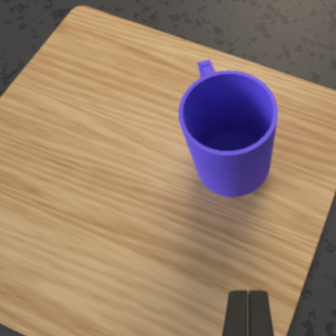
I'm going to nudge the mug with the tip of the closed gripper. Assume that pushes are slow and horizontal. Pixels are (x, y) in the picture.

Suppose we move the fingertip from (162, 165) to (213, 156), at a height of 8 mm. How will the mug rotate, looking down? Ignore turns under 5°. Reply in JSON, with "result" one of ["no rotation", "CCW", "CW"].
{"result": "no rotation"}
